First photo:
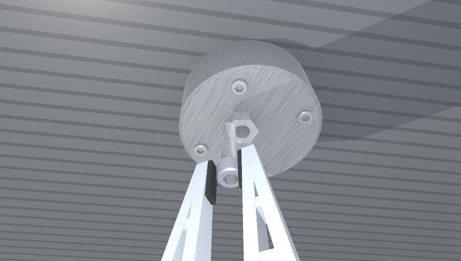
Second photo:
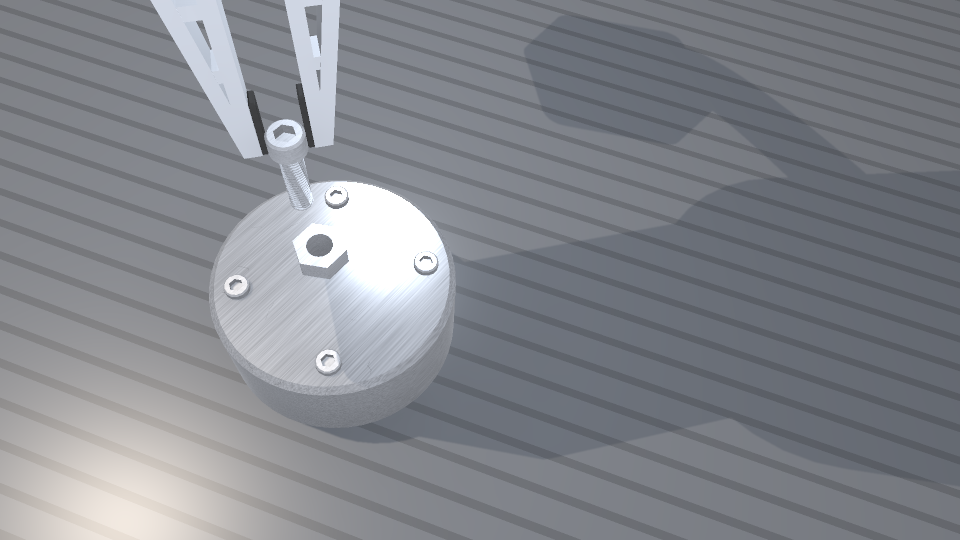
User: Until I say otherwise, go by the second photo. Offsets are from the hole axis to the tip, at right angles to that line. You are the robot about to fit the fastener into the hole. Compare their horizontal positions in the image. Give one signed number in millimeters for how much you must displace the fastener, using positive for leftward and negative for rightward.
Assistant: -2 mm
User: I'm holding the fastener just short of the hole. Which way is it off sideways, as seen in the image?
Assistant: Left.
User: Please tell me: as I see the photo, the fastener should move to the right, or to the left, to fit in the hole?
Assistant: To the right
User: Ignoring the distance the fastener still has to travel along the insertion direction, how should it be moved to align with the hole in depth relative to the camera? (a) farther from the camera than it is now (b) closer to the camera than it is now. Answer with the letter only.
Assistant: b
